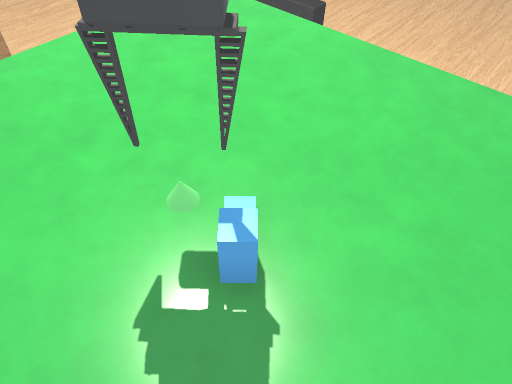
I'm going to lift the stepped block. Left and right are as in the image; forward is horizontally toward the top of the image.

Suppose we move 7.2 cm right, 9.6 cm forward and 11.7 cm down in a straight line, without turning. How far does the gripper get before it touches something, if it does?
All the way
